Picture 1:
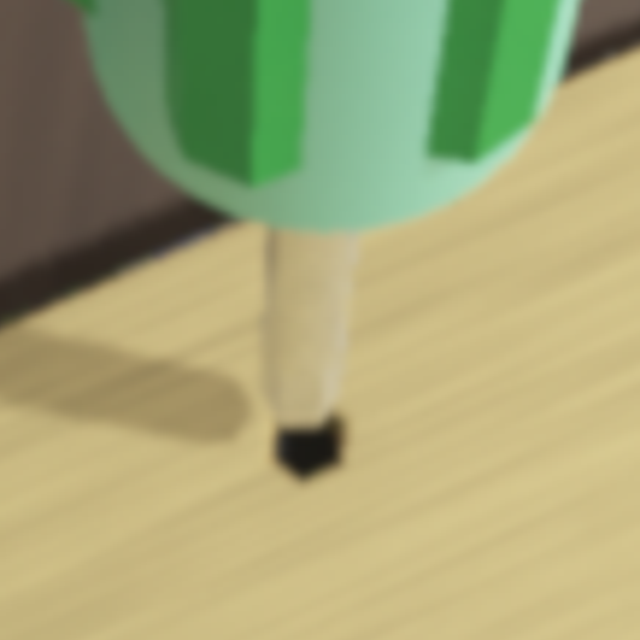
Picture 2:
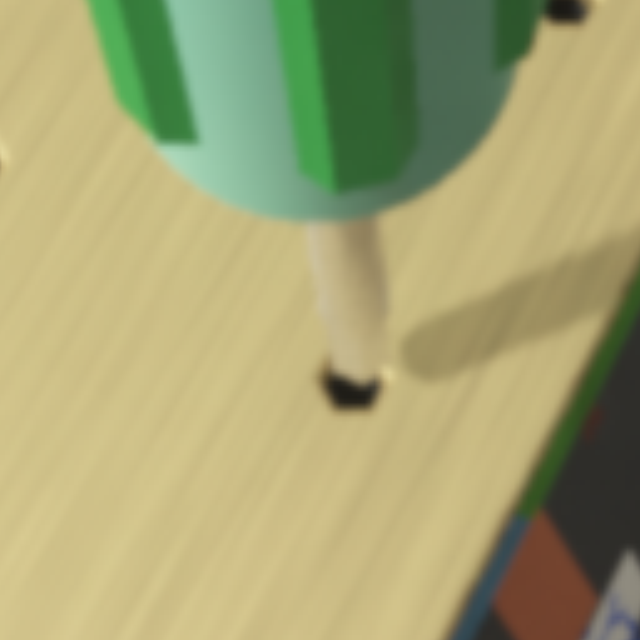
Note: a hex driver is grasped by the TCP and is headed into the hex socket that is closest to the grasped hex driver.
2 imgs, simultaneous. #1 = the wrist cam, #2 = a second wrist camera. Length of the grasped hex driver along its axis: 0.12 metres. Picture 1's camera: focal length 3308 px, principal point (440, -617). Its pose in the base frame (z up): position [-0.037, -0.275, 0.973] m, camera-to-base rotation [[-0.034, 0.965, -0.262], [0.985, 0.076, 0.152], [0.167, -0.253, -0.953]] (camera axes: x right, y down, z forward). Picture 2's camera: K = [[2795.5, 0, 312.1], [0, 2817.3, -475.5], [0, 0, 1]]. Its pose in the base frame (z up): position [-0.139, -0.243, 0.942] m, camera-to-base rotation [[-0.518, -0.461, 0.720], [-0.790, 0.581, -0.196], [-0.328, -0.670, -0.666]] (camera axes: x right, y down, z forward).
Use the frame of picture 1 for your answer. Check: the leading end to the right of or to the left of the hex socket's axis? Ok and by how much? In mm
left, 0.2 mm
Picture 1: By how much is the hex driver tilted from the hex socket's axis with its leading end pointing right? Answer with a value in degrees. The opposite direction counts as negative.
-2
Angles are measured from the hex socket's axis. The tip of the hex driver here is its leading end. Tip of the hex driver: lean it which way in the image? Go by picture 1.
Right
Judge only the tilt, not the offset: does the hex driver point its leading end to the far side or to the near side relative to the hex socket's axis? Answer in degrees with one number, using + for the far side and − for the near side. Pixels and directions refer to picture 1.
1
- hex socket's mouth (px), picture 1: (306, 437)
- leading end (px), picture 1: (299, 391)
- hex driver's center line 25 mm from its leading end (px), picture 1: (311, 239)
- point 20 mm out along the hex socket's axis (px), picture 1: (299, 323)
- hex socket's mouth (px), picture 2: (353, 378)
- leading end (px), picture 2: (360, 351)
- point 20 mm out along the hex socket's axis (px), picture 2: (352, 279)
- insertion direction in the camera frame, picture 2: [0.01, 0.56, 0.83]
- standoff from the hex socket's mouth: 6.8 mm
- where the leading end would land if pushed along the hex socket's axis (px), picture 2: (360, 382)
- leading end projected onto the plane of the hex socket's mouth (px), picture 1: (302, 428)
